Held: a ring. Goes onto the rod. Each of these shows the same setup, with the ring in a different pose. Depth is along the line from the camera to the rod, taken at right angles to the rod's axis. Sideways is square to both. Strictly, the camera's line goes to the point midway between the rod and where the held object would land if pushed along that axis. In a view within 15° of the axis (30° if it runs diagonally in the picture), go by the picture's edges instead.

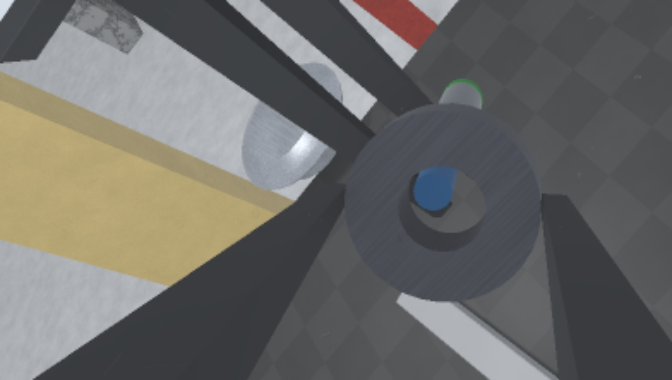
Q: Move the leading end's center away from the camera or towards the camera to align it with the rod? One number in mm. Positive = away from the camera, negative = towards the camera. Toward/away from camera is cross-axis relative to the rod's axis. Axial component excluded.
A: 2.0

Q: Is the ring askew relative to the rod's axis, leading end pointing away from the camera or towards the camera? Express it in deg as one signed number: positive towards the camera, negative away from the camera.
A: -2
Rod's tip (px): (432, 192)
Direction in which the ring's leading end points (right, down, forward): [0.08, -0.23, 0.97]

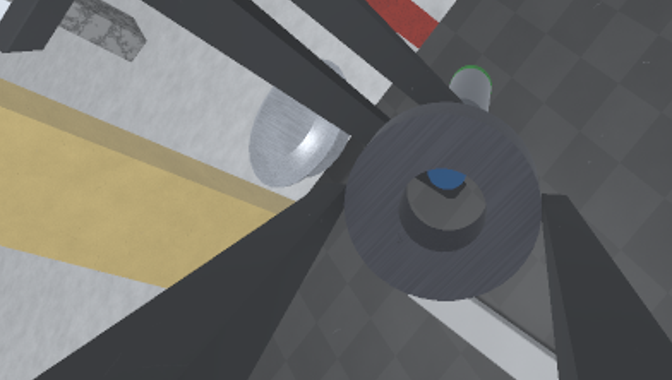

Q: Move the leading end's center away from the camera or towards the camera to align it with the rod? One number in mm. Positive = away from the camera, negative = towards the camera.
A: -4.7

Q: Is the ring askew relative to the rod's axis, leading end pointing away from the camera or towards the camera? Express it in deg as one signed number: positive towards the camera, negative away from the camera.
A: 0
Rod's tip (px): (447, 170)
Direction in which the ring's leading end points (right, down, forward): [0.04, -0.28, 0.96]

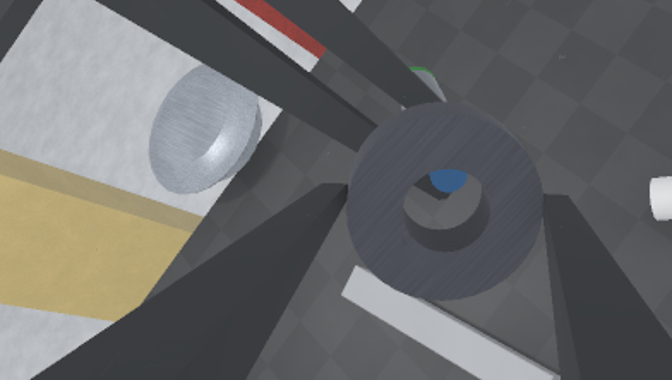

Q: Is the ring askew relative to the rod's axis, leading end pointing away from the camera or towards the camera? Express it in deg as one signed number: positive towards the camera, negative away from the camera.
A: 0
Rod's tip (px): (448, 174)
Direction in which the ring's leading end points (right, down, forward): [-0.14, -0.29, 0.94]

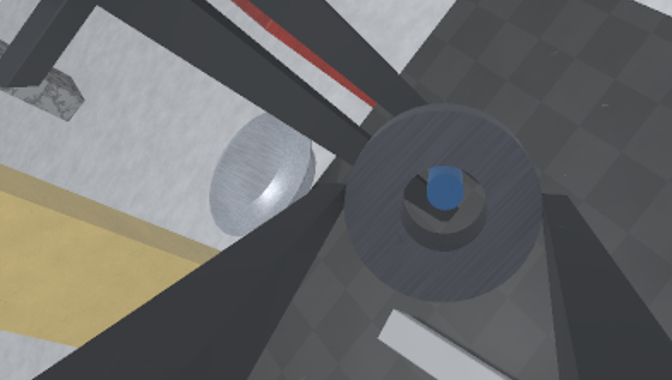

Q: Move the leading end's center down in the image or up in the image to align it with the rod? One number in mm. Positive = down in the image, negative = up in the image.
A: 2.2

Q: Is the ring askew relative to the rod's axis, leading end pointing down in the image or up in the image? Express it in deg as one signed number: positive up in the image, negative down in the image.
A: 0
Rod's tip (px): (445, 192)
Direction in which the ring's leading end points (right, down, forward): [-0.04, -0.21, 0.98]

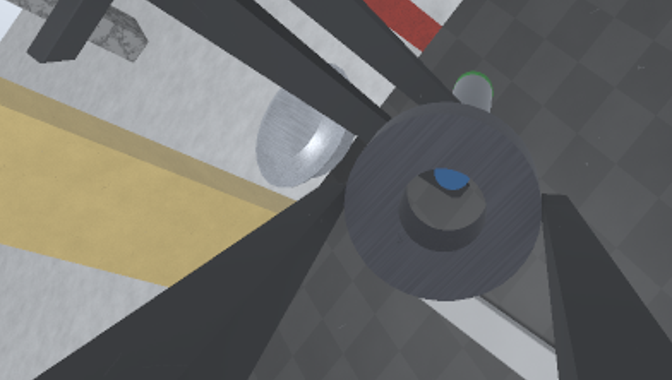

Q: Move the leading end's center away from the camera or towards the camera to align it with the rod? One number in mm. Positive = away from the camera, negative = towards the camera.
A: 0.0

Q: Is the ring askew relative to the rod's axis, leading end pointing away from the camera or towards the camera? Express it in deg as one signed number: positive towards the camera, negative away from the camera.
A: 0
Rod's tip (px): (452, 172)
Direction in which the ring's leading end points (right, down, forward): [0.04, -0.28, 0.96]

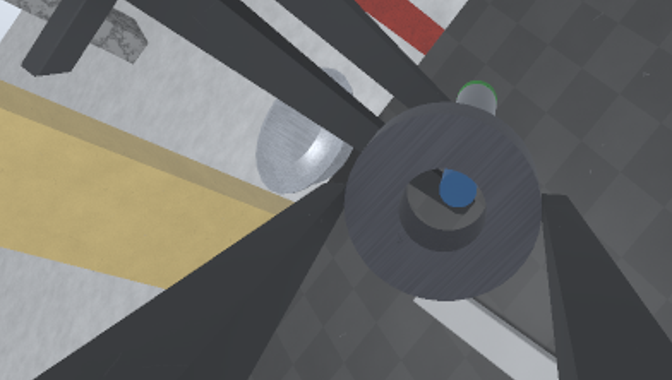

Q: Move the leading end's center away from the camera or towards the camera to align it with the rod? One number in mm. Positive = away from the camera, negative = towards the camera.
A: 2.5

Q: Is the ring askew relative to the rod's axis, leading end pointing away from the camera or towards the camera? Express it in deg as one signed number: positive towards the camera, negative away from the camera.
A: 0
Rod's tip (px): (457, 189)
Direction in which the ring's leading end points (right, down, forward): [0.04, -0.28, 0.96]

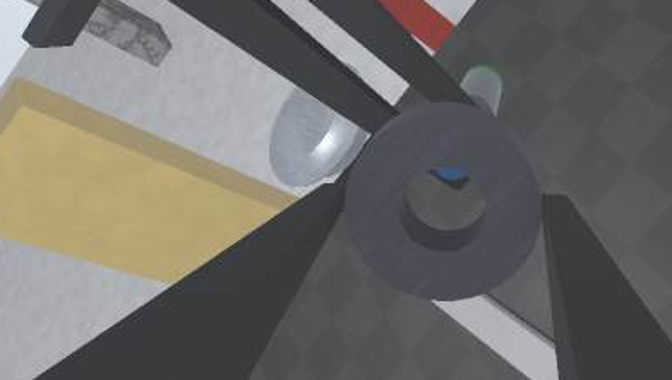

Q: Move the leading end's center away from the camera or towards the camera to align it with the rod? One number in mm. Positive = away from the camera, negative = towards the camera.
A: -5.0
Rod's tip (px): (452, 161)
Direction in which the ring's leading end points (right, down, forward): [0.04, -0.28, 0.96]

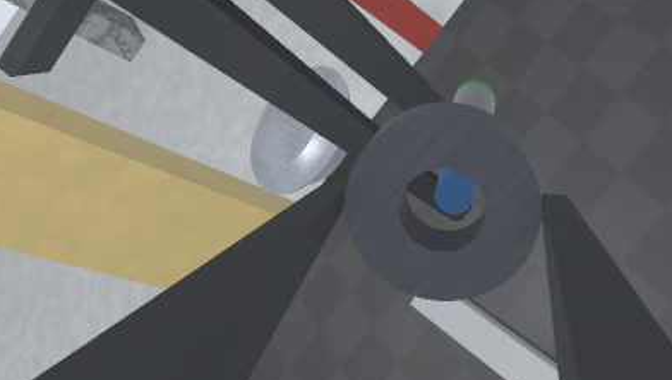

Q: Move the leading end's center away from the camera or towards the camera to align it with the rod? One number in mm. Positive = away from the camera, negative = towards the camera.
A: 1.3

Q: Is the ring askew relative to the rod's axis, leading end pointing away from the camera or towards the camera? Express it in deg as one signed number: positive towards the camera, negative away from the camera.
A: 0
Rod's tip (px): (454, 196)
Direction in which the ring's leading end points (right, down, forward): [0.04, -0.28, 0.96]
